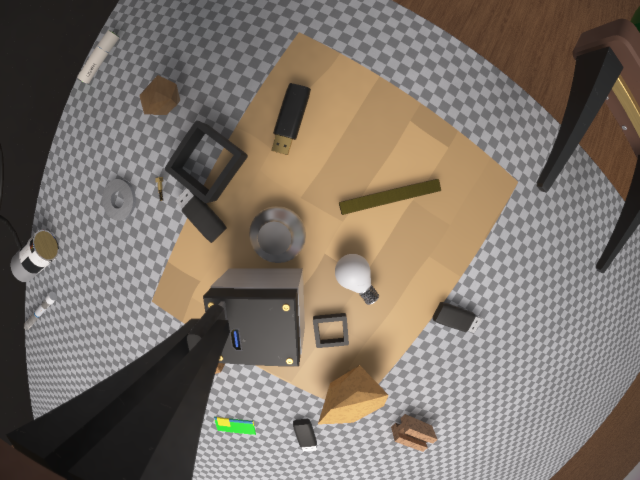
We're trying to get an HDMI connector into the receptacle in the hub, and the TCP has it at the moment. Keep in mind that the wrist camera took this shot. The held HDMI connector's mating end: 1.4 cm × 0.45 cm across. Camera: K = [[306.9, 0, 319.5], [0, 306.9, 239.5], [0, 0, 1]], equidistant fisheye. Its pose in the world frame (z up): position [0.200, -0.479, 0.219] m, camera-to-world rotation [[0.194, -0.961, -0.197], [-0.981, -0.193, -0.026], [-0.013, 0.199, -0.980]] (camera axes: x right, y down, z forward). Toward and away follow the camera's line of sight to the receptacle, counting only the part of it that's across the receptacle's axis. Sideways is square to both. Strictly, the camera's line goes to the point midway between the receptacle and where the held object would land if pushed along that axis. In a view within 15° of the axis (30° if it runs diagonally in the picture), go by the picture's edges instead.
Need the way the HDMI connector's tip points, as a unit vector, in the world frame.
[0.01, 0.00, -1.00]
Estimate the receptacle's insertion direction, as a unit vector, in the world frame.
[0.00, 0.00, -1.00]
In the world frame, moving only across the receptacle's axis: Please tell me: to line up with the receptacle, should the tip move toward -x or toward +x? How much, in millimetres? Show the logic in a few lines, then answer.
Move to the right ≈ 15.2 mm, along [-0.38, -0.93, 0.00]
Move further from the camera ≈ 13.2 mm, along [-0.93, 0.38, 0.00]
x: 15.2 × -0.38 + 13.2 × -0.93 = -18.1 mm
Final answer: 18.1 mm -x
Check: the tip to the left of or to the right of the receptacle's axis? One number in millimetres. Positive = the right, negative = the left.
-15.2
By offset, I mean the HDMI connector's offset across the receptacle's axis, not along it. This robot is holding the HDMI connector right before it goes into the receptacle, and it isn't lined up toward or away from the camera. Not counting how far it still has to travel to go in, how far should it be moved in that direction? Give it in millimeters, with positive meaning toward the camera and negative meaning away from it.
-13.2 mm
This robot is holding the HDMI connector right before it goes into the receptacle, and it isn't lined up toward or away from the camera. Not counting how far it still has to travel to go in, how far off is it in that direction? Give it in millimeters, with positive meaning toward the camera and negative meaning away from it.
+13.2 mm
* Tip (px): [223, 312]
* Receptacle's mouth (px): [235, 339]
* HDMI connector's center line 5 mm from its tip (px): [220, 315]
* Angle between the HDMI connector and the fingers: 0°
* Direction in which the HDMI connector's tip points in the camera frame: [0.01, -0.20, 0.98]
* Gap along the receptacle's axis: 1.5 mm
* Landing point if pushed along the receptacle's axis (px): [223, 311]
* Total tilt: 0°
